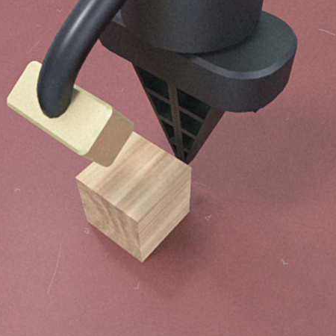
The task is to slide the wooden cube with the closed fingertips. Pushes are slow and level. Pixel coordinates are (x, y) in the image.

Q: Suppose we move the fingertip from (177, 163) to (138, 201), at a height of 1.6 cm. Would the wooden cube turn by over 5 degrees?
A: No
